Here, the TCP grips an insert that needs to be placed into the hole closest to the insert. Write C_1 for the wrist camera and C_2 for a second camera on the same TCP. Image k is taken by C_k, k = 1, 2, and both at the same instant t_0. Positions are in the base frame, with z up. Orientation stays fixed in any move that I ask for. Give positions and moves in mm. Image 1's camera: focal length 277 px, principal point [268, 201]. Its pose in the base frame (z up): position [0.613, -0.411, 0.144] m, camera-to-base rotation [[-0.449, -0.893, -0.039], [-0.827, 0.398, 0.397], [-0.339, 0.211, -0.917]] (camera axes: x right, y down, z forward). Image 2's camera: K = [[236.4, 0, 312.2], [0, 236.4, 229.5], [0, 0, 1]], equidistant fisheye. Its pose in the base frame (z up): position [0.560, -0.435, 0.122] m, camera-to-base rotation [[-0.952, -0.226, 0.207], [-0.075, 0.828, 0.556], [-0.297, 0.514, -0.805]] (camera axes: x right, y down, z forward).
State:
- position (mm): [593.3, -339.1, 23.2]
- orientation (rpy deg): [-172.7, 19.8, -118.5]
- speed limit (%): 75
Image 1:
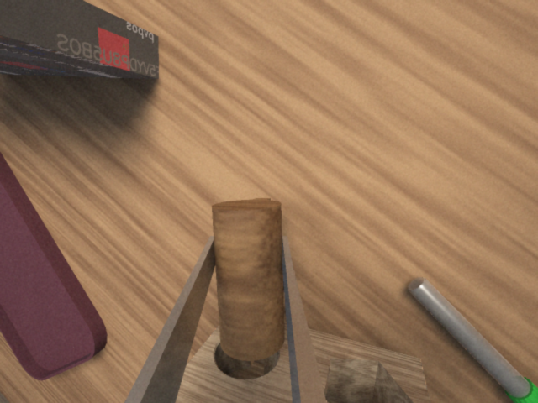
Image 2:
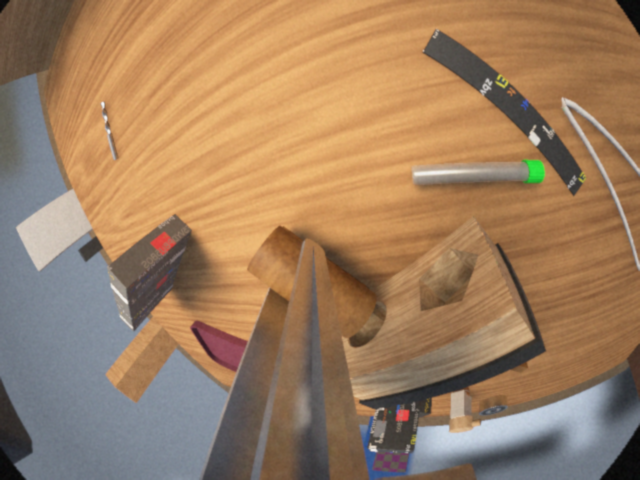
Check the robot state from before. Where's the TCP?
[593.3, -339.1, 23.2]

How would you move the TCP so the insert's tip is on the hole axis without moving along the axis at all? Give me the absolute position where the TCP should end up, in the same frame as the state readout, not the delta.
[595.0, -336.3, 22.5]

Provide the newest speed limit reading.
75%
